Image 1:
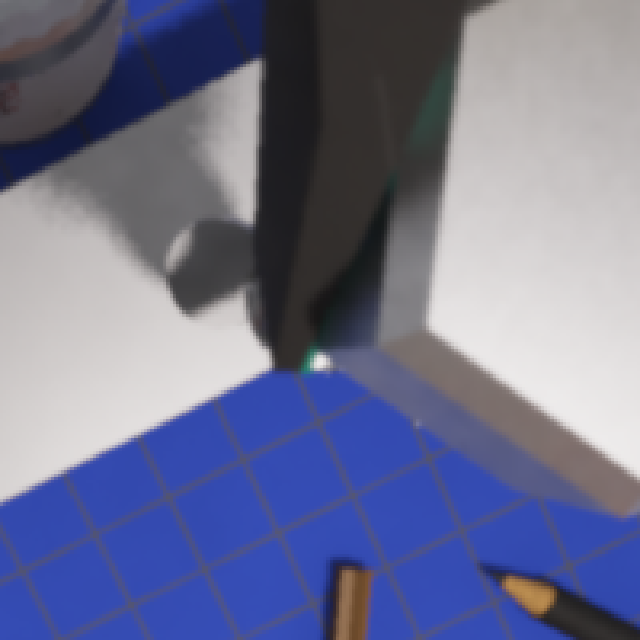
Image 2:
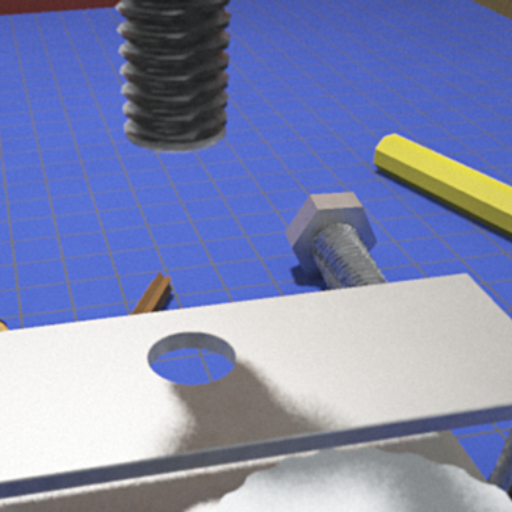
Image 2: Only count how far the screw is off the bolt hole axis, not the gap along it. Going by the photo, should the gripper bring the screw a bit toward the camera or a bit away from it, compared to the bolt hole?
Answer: A bit toward the camera, 9.4 mm.
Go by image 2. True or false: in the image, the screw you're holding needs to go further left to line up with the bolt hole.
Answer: False
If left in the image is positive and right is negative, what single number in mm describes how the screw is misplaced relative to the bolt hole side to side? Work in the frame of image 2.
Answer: +3.0 mm
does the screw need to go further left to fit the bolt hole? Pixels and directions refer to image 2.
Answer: no
